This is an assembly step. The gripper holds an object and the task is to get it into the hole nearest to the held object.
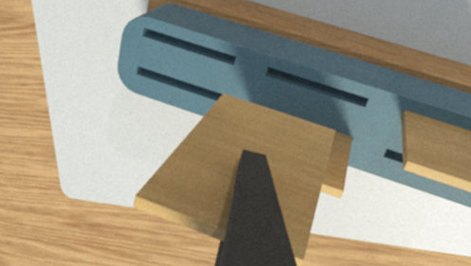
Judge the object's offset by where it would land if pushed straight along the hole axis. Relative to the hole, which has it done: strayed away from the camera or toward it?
away
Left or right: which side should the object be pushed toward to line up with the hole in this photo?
right
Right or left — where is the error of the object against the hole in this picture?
Left
